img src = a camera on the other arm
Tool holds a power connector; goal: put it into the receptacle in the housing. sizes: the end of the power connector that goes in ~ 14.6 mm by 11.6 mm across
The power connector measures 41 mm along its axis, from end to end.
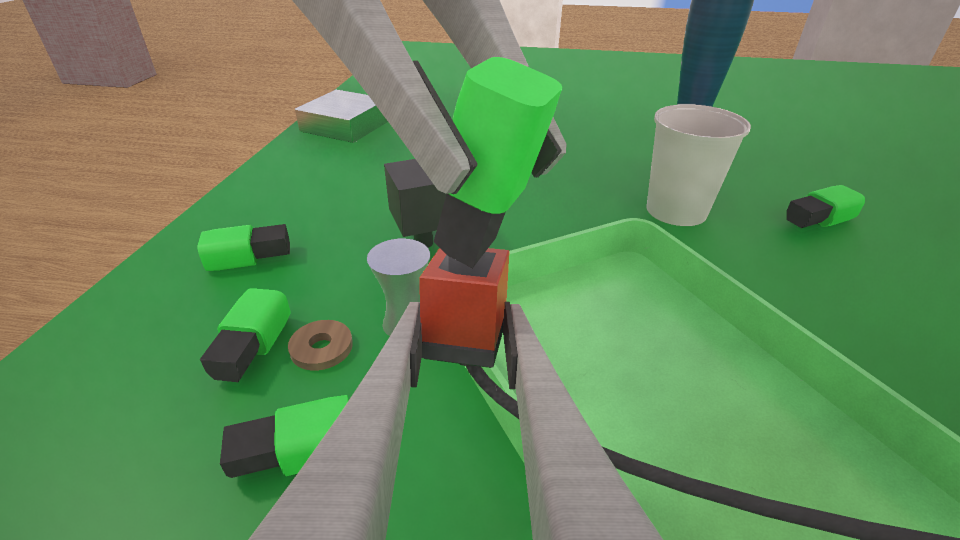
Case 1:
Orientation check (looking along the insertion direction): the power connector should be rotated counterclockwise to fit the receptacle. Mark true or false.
True
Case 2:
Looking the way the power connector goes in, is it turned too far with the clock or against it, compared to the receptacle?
With it
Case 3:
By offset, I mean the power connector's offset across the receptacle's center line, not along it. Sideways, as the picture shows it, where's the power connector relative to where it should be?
Too far left
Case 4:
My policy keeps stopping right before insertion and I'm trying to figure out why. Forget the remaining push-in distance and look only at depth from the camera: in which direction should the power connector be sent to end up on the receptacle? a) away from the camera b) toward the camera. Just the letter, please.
a
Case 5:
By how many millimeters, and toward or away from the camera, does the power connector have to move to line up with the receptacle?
1.6 mm away from the camera.
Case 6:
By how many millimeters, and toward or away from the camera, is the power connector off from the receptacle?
1.6 mm toward the camera.
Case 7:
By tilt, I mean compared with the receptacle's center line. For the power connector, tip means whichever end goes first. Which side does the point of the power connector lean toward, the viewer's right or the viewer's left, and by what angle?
The viewer's left, 14°
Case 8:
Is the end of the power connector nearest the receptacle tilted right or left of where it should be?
left
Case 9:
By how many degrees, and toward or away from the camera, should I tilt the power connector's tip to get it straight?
17 degrees, toward the camera.
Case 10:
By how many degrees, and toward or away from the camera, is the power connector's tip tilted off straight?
17 degrees, away from the camera.
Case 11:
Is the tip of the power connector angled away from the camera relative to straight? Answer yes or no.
yes
